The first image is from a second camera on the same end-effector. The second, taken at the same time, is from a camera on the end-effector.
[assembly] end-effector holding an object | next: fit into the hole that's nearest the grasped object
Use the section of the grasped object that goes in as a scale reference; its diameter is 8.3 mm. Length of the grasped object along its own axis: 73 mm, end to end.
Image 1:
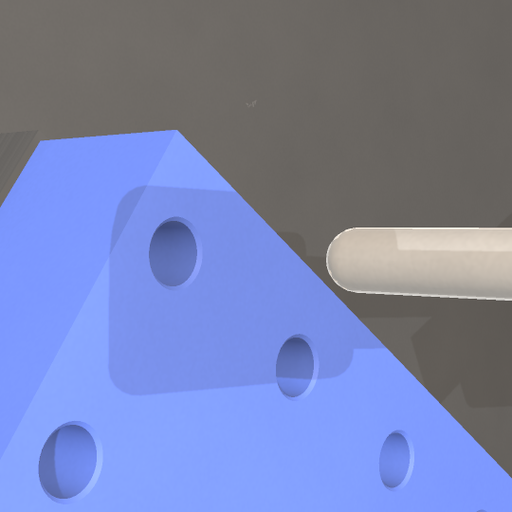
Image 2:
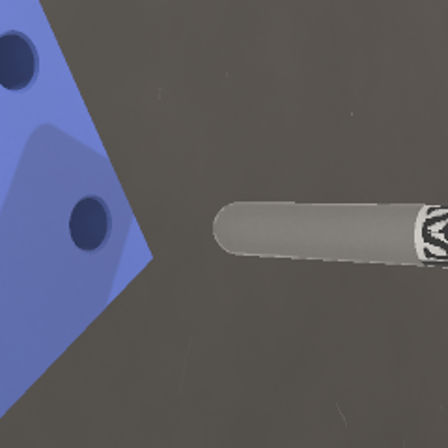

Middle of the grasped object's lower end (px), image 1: [333, 259]
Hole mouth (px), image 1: [176, 253]
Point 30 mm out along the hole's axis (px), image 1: [334, 257]
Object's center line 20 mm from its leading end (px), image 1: [466, 262]
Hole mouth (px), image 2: [91, 224]
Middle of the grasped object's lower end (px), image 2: [219, 227]
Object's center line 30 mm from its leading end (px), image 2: [388, 233]
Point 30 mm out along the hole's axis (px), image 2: [220, 229]
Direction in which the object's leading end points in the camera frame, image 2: [-0.73, 0.05, 0.68]
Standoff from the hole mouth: 30 mm
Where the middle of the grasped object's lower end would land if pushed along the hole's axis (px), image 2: [90, 223]
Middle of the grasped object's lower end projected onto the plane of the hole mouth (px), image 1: [175, 255]

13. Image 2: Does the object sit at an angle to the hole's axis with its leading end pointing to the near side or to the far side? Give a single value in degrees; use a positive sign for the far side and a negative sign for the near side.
0

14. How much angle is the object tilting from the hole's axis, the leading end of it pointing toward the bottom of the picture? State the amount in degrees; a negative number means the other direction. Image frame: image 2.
0
